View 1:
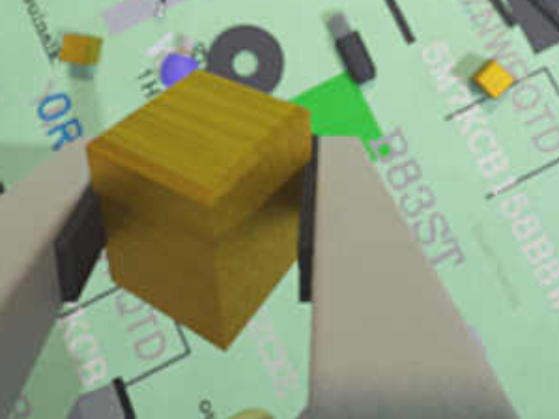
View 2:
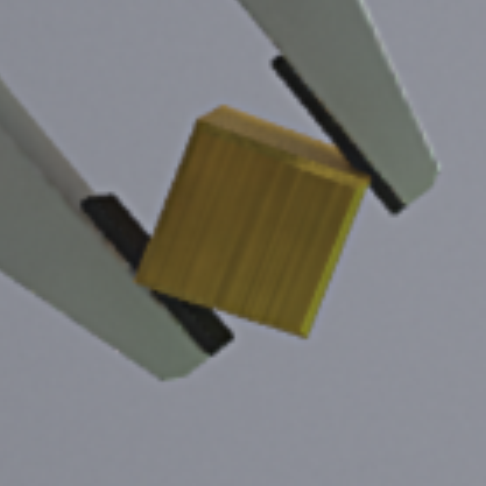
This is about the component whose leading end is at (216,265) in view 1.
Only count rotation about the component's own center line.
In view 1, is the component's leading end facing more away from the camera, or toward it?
away
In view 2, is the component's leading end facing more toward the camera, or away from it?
toward
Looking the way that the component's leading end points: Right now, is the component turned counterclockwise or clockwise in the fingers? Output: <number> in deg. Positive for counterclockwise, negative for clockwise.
-31
